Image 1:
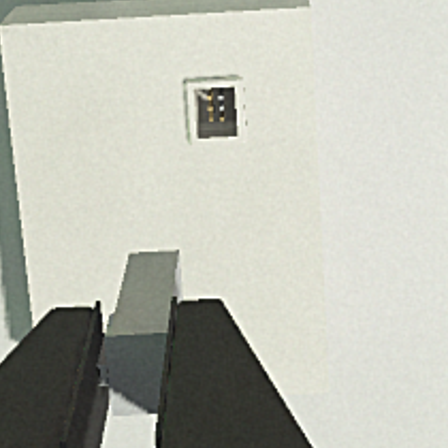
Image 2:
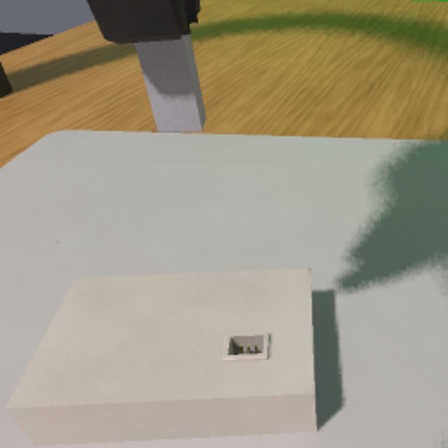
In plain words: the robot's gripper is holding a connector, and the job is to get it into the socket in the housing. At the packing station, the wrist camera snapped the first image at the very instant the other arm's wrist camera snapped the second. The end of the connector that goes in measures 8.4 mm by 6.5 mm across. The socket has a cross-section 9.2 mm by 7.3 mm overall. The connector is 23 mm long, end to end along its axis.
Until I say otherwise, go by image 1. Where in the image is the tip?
[156, 280]
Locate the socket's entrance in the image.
[215, 112]
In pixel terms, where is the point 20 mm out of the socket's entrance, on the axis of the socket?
[212, 152]
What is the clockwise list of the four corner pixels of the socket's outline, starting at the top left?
[193, 89], [234, 86], [238, 136], [197, 138]
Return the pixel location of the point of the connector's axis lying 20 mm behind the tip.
[142, 361]
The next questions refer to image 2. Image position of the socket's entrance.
[246, 344]
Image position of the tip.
[183, 126]
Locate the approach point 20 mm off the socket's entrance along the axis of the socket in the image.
[234, 282]
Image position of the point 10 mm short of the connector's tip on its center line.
[170, 68]
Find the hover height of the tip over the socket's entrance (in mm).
53 mm
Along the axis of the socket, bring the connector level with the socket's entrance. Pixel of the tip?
[229, 329]
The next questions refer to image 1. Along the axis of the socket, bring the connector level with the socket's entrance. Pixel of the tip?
[179, 143]
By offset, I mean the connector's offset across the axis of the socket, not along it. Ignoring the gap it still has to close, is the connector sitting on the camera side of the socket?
No
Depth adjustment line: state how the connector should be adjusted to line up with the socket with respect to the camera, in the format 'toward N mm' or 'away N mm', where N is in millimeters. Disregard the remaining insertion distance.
toward 6 mm
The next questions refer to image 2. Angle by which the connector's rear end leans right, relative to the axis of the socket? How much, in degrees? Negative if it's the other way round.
-0.1
